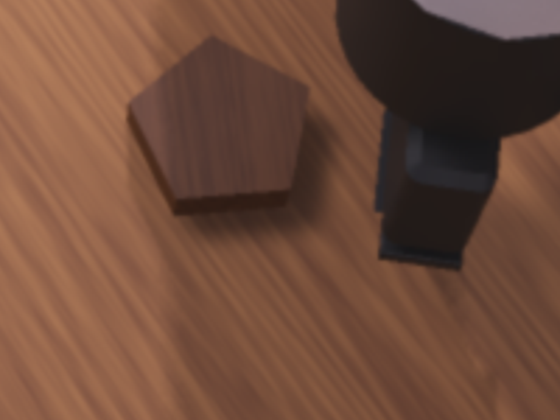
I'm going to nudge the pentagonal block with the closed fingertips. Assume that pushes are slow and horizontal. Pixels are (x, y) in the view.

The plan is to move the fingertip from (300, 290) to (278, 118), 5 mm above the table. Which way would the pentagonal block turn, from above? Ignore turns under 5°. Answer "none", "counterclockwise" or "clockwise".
counterclockwise
